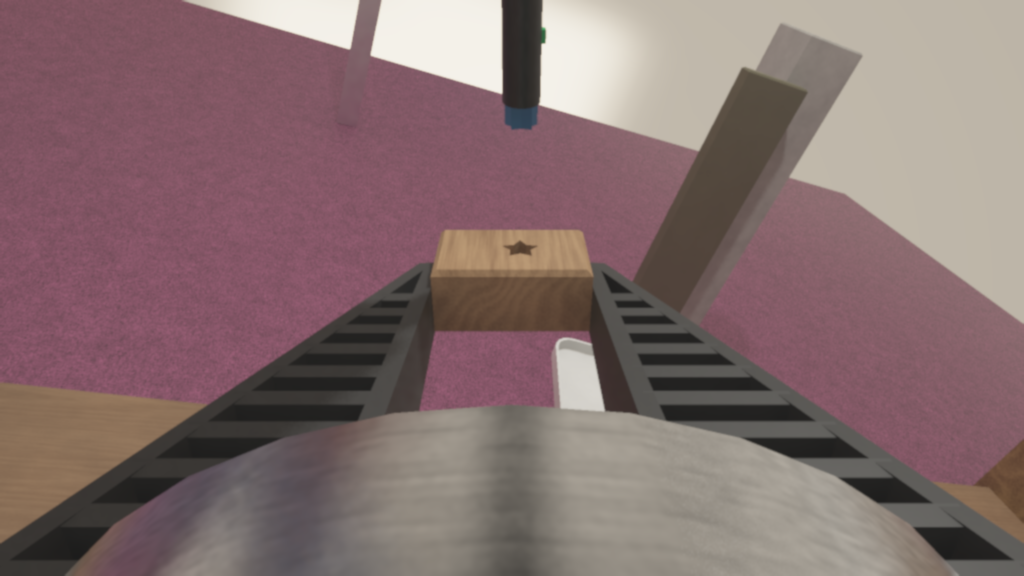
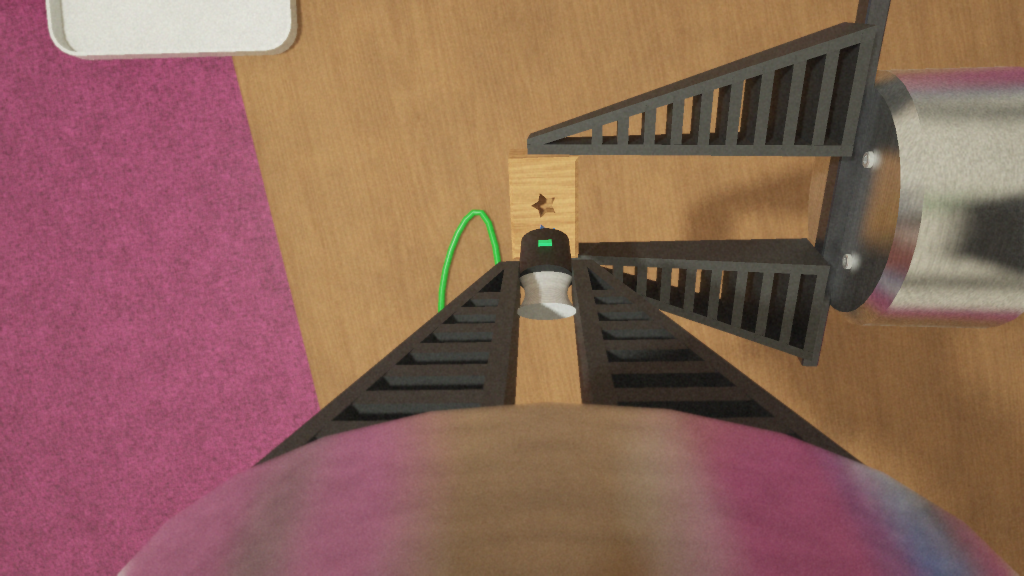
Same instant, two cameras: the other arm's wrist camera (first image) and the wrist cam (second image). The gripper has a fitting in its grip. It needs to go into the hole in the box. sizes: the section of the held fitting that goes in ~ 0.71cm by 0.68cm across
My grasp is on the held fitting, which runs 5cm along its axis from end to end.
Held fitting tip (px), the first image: [521, 126]
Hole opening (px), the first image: [520, 248]
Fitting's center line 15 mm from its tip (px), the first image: [521, 52]
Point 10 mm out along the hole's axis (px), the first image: [520, 209]
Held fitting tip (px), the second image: [544, 234]
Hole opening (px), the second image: [544, 205]
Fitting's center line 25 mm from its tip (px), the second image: [545, 267]
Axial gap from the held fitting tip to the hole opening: 29.4 mm
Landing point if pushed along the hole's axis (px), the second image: [544, 205]
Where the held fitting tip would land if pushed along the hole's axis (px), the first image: [520, 248]
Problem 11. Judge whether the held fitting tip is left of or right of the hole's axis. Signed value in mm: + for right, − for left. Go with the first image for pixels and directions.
0.0
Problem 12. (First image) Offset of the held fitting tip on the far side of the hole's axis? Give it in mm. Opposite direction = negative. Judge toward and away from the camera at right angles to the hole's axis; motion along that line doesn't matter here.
0.0
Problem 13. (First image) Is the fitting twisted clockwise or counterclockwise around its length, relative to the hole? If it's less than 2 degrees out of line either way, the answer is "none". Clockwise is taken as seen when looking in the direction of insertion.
none
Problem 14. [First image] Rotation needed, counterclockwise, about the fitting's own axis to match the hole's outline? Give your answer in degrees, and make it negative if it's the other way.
0.0
